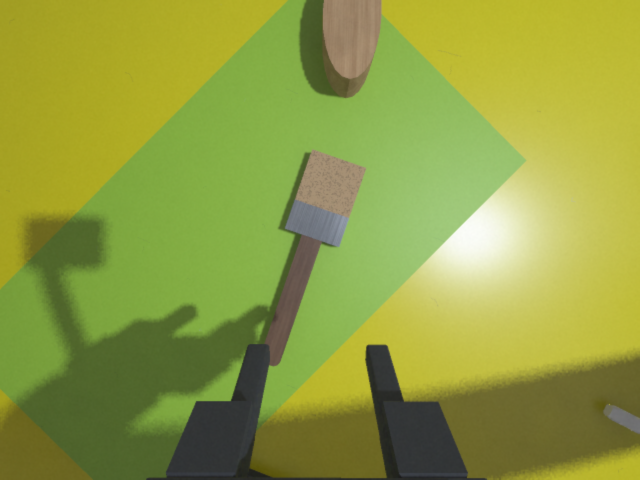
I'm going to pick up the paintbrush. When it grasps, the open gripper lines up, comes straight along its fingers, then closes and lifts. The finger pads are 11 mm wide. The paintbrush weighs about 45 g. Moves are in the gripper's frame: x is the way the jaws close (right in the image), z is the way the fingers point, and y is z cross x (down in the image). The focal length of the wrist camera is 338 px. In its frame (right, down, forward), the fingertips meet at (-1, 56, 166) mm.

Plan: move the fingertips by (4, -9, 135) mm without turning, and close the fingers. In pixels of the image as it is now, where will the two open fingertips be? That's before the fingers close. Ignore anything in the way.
(295, 239) and (349, 239)

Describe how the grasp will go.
It's held firmly, and lifts cleanly.

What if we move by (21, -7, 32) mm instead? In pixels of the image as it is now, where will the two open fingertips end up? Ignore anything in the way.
(313, 305) and (394, 306)

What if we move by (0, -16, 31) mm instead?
(276, 293) and (359, 294)
